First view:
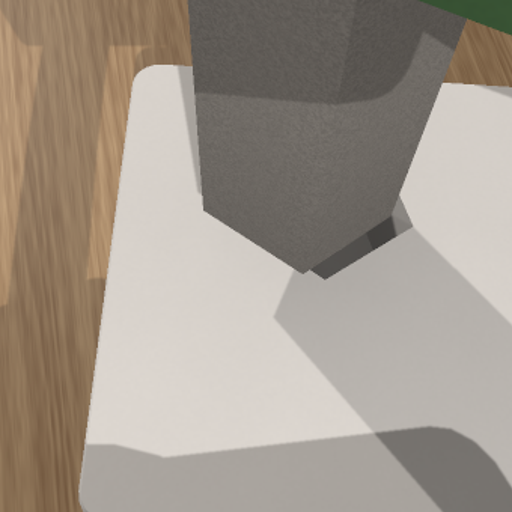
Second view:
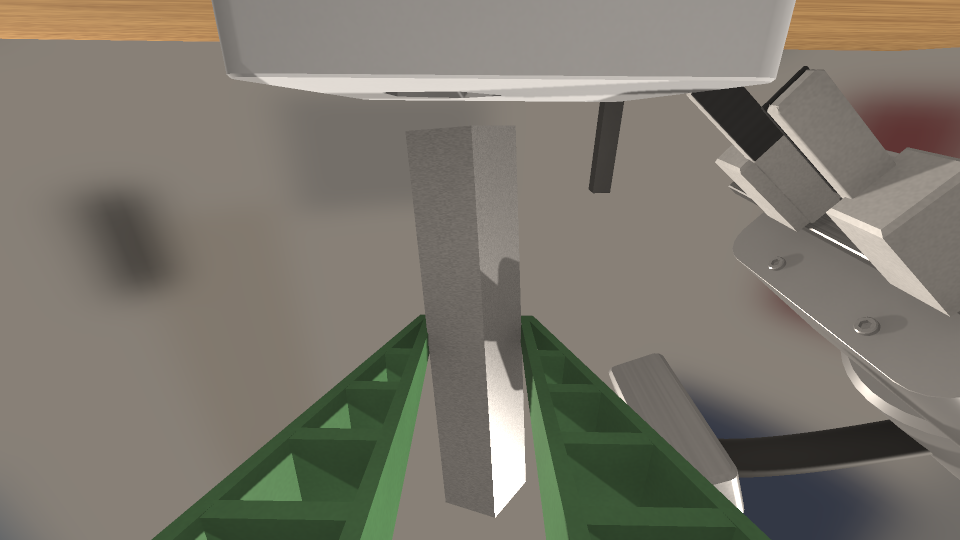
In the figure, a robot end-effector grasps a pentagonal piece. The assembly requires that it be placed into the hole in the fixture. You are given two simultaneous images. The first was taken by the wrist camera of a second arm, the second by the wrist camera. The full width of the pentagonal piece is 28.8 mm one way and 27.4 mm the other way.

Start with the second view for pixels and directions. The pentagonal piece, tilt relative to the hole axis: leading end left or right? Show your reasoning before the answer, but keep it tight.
Leading end at [458, 129]
50 mm back along its center line: [470, 303]
If it were straight, that would be at [460, 299]
The difference has a component of 9.9 px right
At about 3.24 px/mm, that's 9.9 / 3.24 = 3.1 mm
Its tail end leans asin(3.1 / 50) = 4° that way, so its leading end points left
So: left
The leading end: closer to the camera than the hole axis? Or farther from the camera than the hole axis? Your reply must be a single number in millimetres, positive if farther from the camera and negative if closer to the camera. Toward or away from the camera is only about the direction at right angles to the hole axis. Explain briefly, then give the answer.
The second view: leading end at [458, 129], hole at [441, 95]
The first view: leading end at [298, 187], hole at [324, 198]
Let g be the gap along the axis, d the offset away from the second view's camera, and s the offset to the right in the second view
s ≈ 4.3 mm
In the second view it looks 8.3 mm out along the axis: 1.0 g + 0.05 d = 8.3
In the first view it looks -4.2 mm across the axis (right is positive): -1.0 d = -4.2
Solving: g = 8.1 mm, d = 4.2 mm
So: 4.2
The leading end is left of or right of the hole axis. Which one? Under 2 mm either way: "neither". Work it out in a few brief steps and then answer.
Leading end at [458, 129], hole at [441, 95]
Gap along the axis ≈ 8.1 mm
Pushed straight in, it lands at [458, 96]
Its miss has a component of 17.1 px right
Scale that way ≈ 3.95 px/mm
Offset = 17.1 / 3.95 = 4.3 mm
So: right
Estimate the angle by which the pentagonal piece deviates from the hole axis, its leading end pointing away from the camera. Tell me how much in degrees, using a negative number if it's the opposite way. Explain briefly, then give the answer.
Leading end at [458, 129]
50 mm back along its center line: [470, 303]
If it were straight, that would be at [460, 299]
The difference has a component of 4.8 px closer to the camera
At about 1.41 px/mm, that's 4.8 / 1.41 = 3.4 mm
Its tail end leans asin(3.4 / 50) = 4° that way, so its leading end points farther from the camera
So: 4
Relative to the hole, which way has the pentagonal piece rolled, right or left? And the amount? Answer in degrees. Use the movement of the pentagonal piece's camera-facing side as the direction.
left, 3 deg
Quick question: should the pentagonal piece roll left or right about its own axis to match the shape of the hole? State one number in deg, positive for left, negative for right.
-3
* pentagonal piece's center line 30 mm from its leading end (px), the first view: [319, 41]
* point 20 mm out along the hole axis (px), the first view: [331, 113]
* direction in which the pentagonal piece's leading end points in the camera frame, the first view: [-0.19, 0.34, 0.92]
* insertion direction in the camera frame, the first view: [-0.12, 0.40, 0.91]
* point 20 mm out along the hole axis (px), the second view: [443, 177]
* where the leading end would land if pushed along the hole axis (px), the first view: [297, 217]
